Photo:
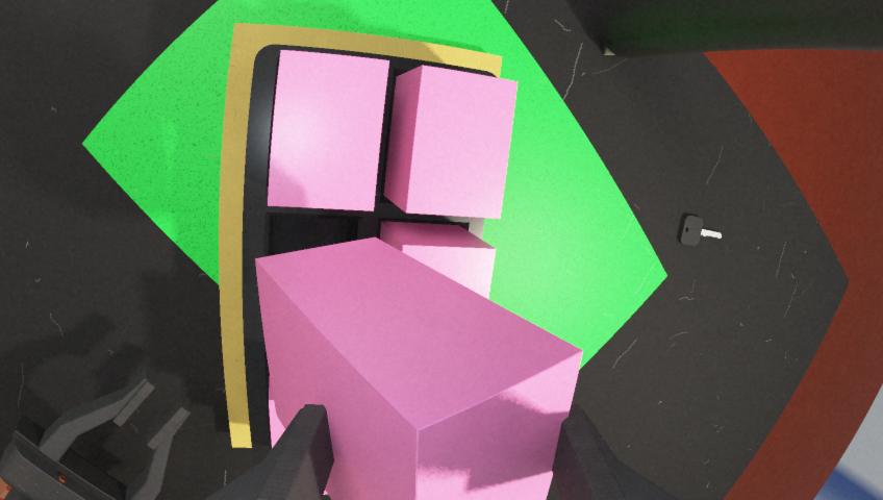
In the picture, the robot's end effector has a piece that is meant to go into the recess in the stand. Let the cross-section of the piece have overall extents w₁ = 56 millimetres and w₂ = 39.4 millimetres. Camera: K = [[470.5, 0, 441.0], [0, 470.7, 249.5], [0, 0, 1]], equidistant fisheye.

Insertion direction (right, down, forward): [-0.30, -0.26, 0.92]
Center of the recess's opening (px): (311, 279)

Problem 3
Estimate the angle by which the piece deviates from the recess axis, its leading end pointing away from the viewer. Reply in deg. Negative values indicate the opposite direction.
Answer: -6
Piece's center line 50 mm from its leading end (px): (408, 415)
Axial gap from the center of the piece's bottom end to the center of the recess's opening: 70 mm
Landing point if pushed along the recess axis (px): (312, 266)

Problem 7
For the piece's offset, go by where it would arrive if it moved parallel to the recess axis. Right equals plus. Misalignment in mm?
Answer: 1 mm
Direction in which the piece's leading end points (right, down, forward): [-0.60, -0.29, 0.74]
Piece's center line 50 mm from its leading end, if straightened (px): (339, 419)

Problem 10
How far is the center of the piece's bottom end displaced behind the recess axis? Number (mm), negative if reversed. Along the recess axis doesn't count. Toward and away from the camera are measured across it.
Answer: -7

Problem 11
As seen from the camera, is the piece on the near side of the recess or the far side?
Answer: near

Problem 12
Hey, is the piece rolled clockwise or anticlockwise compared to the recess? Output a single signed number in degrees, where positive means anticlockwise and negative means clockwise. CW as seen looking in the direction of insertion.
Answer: +6

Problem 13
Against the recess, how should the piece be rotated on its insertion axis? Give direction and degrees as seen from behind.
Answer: Clockwise 6°

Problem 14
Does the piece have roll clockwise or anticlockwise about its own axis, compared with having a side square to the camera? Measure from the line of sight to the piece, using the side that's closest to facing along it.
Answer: Clockwise
